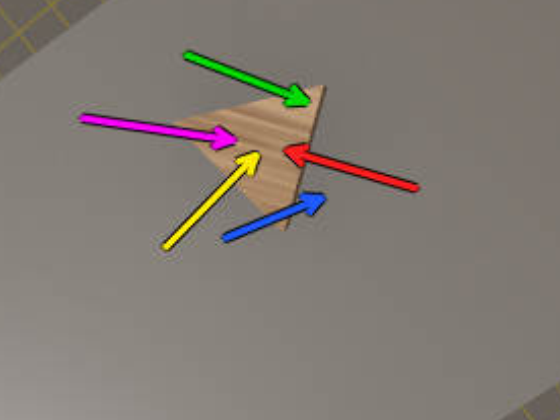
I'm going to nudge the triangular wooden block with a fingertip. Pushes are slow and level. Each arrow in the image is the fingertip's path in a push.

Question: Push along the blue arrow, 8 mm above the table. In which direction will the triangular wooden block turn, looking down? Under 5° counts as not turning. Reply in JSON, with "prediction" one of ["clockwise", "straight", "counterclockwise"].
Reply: {"prediction": "counterclockwise"}
